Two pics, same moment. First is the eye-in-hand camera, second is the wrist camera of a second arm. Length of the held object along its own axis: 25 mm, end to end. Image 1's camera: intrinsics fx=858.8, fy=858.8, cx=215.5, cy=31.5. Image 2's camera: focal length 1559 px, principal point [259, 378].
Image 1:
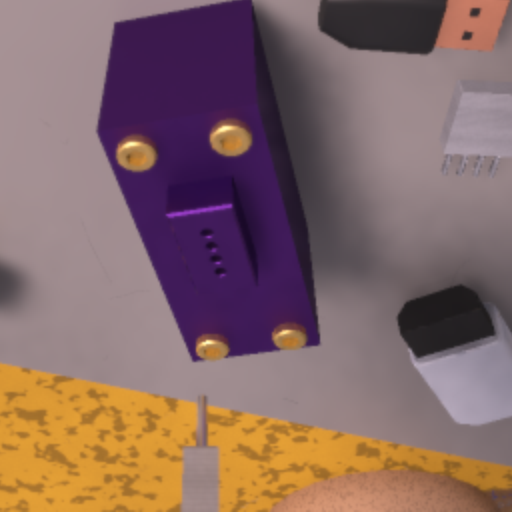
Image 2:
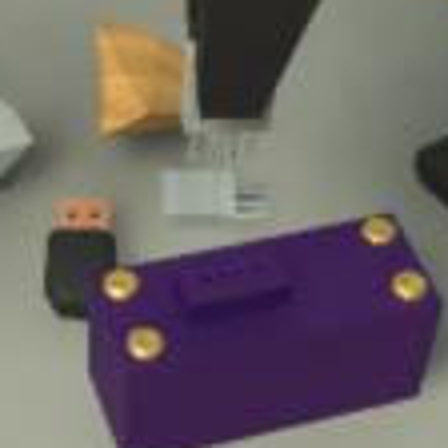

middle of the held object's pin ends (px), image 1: [202, 417]
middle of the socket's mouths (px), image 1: [213, 253]
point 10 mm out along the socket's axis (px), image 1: [213, 301]
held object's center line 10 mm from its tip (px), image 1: [201, 491]
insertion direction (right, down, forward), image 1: [0.00, -0.59, 0.81]
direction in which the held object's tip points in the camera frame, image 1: [0.00, -0.61, 0.79]
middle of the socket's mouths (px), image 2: [232, 271]
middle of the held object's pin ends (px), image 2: [221, 156]
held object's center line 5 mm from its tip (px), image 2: [224, 135]
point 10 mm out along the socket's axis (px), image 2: [236, 236]
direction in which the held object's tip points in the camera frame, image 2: [-0.11, 0.62, 0.77]
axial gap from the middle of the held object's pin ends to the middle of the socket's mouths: 33 mm
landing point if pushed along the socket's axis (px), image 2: [210, 277]
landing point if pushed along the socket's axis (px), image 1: [205, 235]
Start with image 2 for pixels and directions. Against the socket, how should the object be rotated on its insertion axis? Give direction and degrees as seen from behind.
Anticlockwise 13°
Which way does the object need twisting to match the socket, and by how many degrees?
Counterclockwise, 13°
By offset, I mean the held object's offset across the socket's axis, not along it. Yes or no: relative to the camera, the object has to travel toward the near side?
No
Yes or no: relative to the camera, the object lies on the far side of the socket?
No
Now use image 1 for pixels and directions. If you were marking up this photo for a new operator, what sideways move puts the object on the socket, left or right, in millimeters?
Right, 2 mm
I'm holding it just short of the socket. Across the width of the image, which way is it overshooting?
To the left.
